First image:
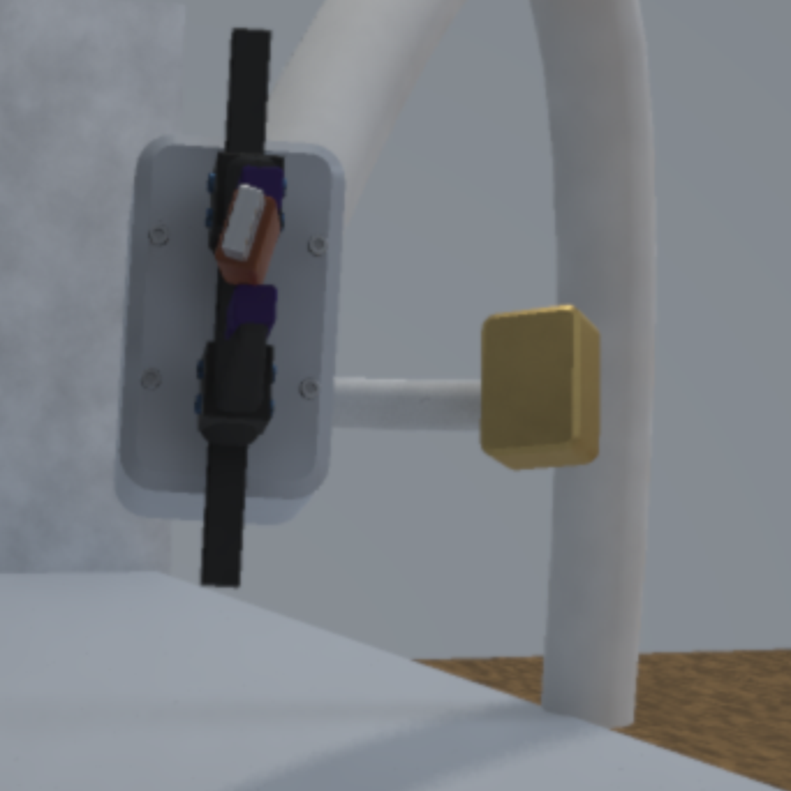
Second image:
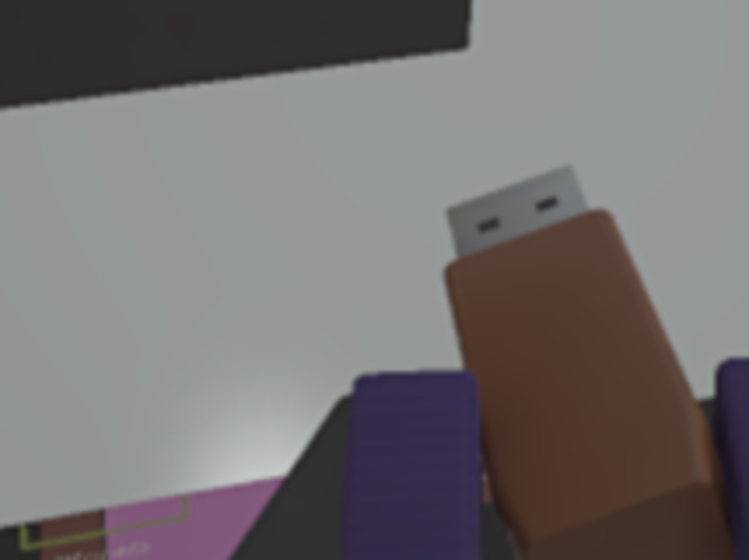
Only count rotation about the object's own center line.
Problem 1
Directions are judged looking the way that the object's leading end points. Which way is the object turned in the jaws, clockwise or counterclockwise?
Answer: counterclockwise
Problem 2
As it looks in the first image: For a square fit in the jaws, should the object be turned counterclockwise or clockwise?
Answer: counterclockwise
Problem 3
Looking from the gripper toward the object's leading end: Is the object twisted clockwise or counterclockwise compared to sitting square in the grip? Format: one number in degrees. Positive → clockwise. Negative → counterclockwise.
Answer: -15
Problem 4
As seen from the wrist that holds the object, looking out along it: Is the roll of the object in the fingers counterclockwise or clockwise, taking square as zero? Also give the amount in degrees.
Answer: 15° counterclockwise
